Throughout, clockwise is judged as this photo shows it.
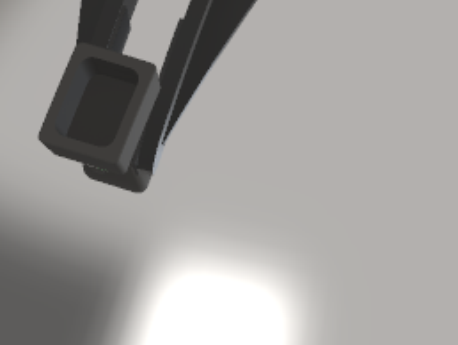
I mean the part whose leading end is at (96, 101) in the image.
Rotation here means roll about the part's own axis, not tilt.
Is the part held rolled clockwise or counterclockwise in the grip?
clockwise
